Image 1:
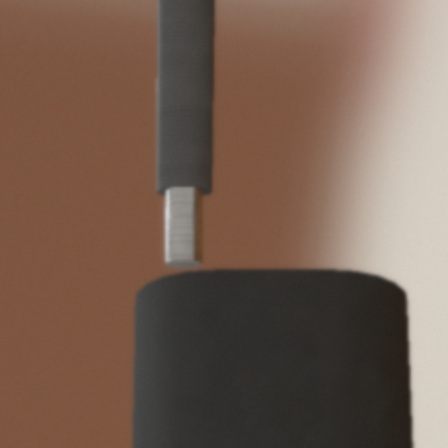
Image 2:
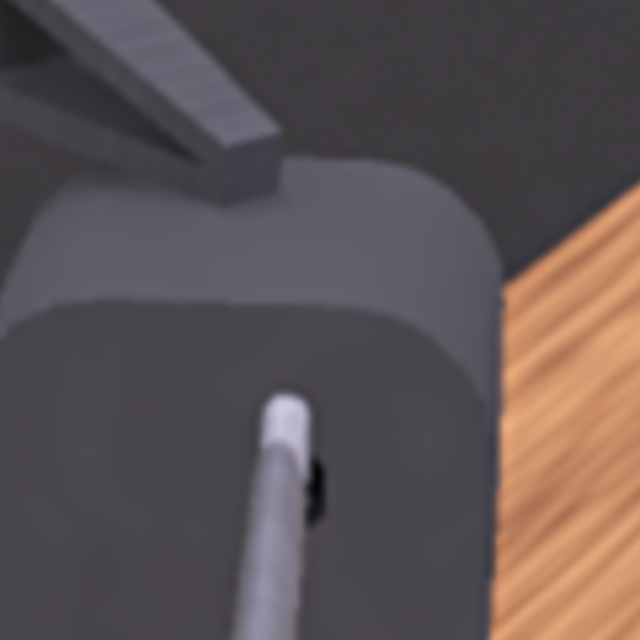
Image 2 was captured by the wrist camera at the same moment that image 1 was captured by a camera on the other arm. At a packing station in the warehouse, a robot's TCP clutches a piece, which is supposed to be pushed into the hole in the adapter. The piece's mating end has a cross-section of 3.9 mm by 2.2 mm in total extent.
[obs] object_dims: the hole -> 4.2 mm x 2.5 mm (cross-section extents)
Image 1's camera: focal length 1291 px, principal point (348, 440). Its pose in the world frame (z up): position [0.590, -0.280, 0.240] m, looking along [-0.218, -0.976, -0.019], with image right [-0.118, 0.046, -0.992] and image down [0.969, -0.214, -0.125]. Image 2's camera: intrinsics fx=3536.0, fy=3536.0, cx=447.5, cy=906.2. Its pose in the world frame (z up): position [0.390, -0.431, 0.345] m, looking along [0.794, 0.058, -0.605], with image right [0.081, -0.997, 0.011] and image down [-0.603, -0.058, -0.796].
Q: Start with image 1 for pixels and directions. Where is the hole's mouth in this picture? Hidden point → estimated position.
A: (245, 335)
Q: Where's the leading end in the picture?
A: (183, 264)
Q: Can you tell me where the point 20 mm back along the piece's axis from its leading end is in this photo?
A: (185, 99)
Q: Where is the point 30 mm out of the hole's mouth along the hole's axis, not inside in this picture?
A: (243, 81)
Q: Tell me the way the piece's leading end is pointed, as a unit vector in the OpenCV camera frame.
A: [0.03, 0.96, -0.29]
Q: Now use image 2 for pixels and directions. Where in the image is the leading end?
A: (286, 431)
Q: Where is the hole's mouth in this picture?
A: (302, 491)
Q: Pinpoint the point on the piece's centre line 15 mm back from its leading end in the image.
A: (273, 552)
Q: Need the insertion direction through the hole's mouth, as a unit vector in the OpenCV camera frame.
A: [0.04, -0.49, 0.87]
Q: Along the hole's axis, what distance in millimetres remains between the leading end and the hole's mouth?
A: 8 mm
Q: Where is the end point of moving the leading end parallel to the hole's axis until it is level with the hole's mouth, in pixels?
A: (298, 374)
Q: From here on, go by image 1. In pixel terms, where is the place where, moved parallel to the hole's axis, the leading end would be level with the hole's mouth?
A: (183, 335)
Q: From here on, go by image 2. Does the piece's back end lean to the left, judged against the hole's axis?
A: No
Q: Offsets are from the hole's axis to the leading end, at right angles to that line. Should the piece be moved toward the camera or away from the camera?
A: away from the camera
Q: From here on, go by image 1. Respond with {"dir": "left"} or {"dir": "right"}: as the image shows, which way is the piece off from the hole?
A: {"dir": "left"}
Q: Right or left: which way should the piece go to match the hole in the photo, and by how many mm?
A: Right, 7 mm
